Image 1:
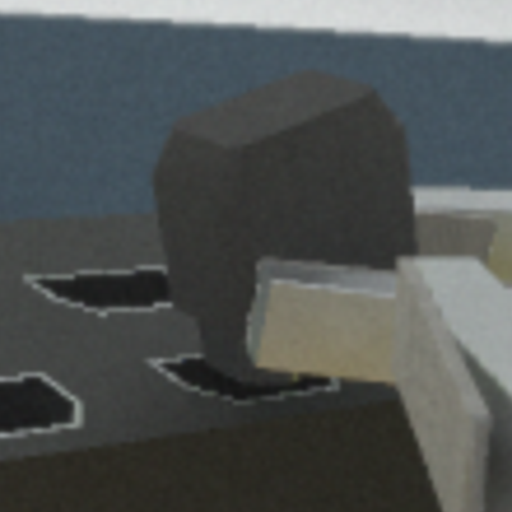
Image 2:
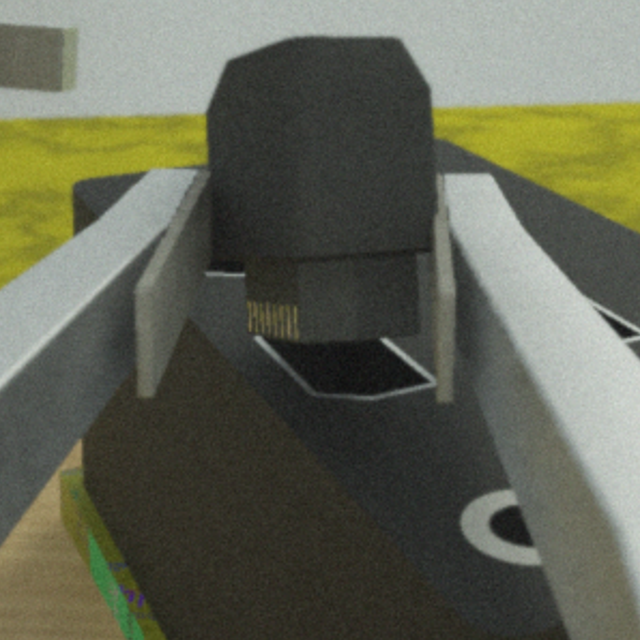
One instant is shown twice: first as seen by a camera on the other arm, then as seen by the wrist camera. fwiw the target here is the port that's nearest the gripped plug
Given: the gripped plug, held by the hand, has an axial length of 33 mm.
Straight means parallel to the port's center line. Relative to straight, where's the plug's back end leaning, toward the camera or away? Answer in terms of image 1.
It's leaning toward the camera.
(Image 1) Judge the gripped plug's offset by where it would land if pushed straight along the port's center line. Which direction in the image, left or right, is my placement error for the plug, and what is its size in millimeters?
Right, 5.6 mm
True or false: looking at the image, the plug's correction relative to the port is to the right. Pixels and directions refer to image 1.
False
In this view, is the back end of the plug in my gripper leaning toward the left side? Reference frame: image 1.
Yes
